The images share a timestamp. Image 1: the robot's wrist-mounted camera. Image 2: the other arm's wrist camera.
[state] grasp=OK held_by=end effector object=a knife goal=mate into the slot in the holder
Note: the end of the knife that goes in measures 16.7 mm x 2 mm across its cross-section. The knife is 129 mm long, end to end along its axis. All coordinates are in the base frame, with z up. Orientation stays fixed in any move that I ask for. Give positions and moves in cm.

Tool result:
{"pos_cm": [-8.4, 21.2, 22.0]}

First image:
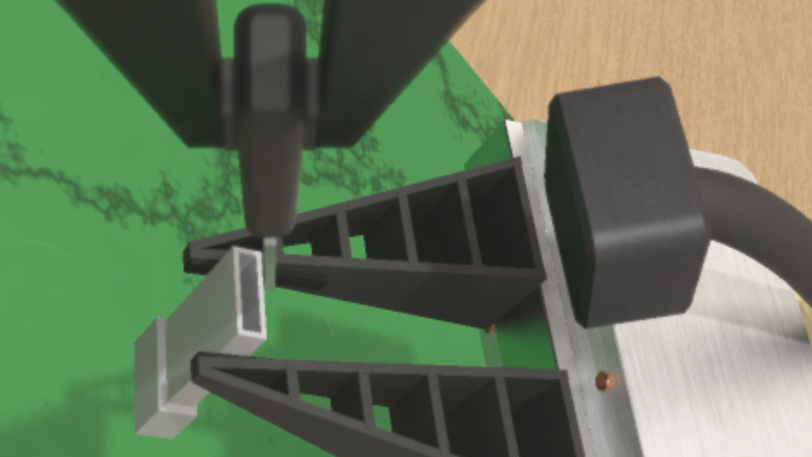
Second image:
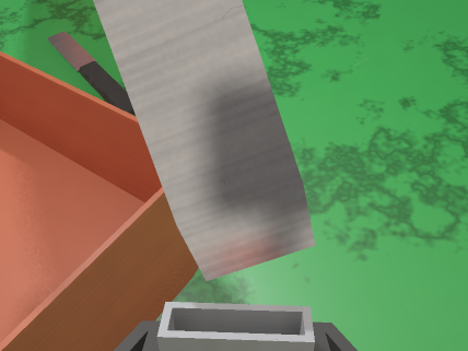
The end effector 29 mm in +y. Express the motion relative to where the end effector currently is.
[0.0, 2.9, 0.0]
